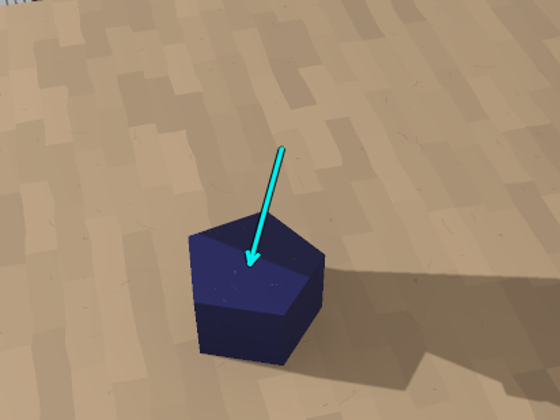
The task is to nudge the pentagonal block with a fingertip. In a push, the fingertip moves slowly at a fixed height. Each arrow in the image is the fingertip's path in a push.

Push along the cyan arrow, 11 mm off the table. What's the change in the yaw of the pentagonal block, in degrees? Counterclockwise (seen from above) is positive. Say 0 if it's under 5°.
0
